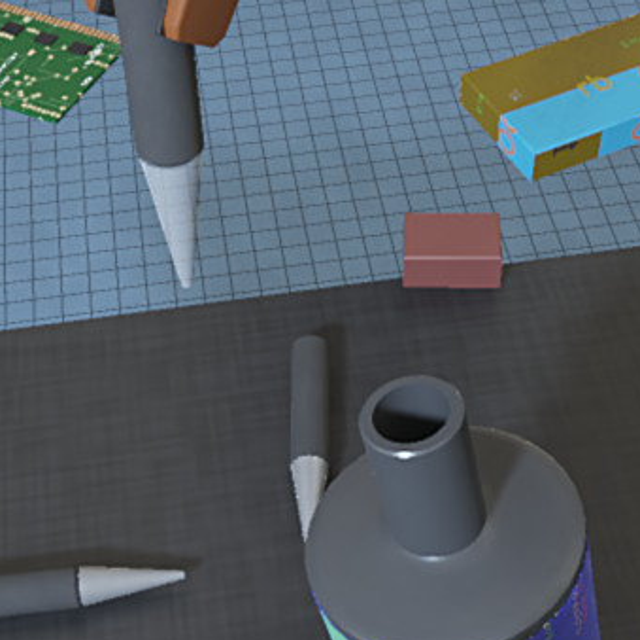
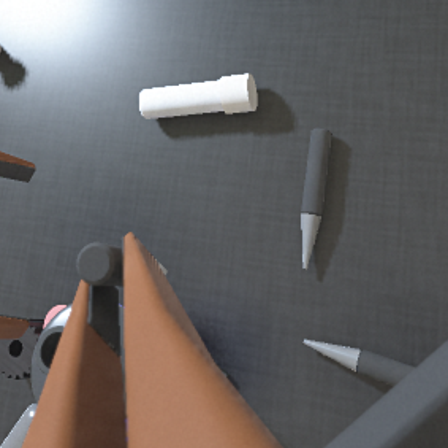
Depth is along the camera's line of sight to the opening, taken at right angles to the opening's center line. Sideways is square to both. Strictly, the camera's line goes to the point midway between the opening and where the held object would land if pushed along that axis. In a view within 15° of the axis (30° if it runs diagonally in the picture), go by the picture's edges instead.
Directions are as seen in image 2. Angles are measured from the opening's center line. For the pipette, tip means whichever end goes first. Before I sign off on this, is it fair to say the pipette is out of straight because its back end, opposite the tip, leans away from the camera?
No
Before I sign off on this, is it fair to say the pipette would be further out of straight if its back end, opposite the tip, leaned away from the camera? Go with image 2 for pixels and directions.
No
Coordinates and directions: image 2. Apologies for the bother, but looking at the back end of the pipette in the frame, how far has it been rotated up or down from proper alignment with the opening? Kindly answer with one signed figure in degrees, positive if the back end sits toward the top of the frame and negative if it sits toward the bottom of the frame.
-10°
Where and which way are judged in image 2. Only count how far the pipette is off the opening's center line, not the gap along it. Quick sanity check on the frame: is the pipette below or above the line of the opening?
Above
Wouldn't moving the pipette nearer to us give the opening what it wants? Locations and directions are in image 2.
No
